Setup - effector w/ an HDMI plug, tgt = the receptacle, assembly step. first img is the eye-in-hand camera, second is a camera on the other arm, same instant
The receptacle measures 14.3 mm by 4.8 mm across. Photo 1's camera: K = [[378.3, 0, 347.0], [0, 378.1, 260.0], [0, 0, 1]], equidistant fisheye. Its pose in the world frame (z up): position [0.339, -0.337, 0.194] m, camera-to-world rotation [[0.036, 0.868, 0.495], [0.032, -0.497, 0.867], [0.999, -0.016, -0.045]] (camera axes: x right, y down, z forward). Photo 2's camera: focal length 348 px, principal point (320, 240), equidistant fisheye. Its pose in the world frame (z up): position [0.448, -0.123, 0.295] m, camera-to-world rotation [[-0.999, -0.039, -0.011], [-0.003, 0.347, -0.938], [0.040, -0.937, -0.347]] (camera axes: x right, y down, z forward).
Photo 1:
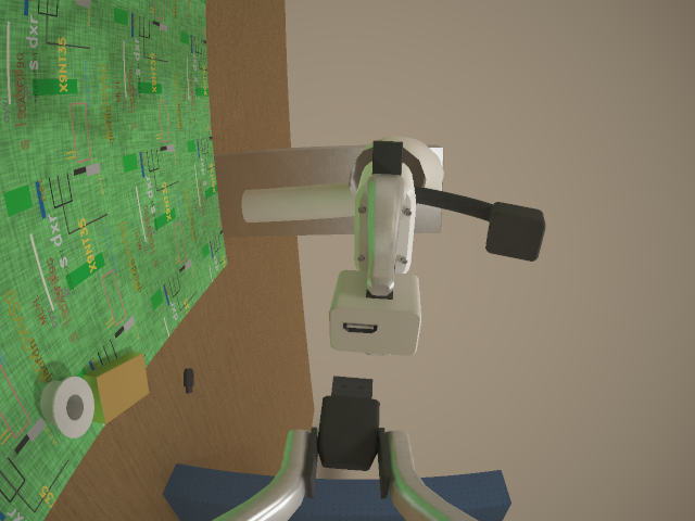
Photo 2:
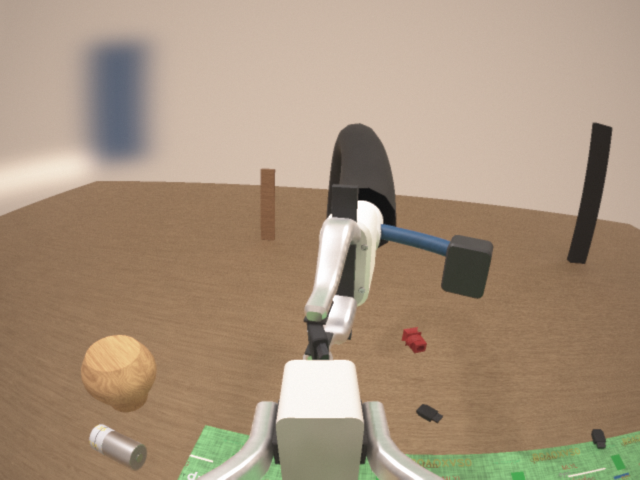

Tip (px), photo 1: (352, 380)
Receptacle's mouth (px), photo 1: (359, 328)
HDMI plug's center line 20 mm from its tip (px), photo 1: (348, 430)
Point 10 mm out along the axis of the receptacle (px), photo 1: (357, 344)
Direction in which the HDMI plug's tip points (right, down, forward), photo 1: [0.07, -0.65, 0.76]
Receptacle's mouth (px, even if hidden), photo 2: (325, 410)
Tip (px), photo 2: (325, 366)
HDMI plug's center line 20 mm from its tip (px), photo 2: (317, 342)
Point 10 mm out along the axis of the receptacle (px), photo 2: (325, 394)
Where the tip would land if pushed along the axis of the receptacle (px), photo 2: (326, 410)
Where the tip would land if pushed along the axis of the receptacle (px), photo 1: (359, 328)
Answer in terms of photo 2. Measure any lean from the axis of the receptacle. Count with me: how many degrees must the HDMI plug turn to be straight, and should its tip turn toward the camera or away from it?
3 degrees, toward the camera.
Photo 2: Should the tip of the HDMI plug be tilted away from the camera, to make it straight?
No
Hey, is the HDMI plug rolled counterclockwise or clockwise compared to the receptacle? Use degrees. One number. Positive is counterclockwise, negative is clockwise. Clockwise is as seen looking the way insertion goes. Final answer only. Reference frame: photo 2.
-4
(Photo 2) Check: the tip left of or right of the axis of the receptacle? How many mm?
0 mm
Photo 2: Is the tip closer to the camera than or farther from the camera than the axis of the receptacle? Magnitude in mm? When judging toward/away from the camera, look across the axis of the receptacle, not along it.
0 mm
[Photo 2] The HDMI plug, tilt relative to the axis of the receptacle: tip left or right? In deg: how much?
10 degrees right
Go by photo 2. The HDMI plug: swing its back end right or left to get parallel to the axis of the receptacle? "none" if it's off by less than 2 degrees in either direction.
Right
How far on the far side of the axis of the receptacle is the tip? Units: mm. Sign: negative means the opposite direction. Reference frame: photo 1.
0
